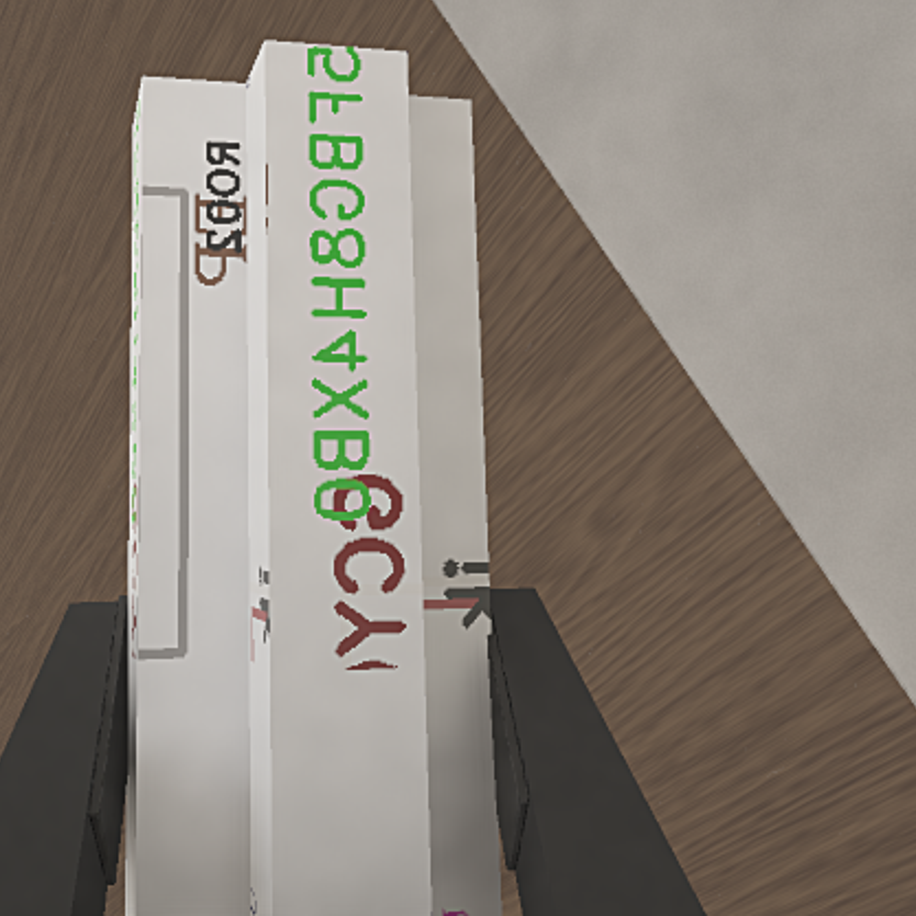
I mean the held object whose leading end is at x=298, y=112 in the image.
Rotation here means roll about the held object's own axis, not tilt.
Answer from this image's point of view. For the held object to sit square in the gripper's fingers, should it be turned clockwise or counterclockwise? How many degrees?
Counterclockwise, 12 degrees
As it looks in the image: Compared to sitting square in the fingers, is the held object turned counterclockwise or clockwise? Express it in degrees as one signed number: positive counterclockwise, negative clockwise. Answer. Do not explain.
-12
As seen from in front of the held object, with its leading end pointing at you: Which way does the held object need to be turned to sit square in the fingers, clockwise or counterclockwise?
Clockwise
